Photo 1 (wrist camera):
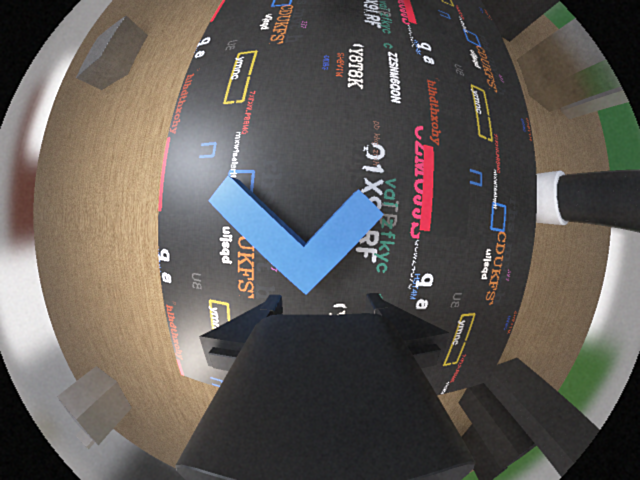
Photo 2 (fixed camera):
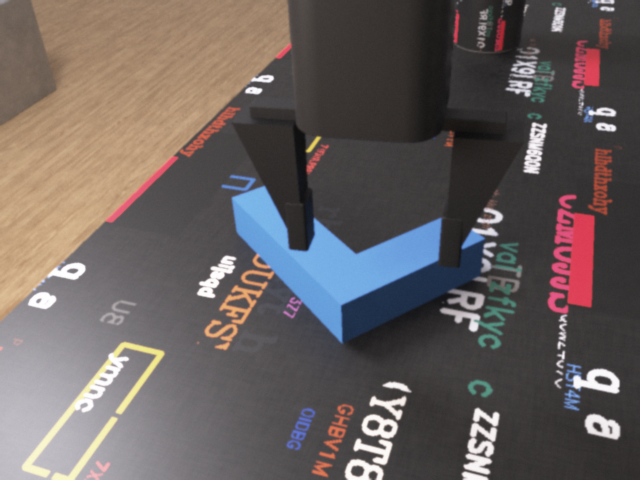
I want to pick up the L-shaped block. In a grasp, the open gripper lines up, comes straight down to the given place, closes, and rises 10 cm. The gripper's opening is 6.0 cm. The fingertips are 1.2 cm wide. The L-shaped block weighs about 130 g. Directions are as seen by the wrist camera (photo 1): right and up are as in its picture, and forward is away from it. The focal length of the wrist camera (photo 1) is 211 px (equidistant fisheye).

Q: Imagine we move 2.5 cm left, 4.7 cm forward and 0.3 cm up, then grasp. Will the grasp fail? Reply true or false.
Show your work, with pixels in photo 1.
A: Open fingertips: (265, 285) and (328, 285)
Their height above the table: 1.2 cm
Way in: clear.
The fingers overlap it by 1.5 cm from their tips.
They only catch its edge, so the first finger pushes it aside.
Answer: true
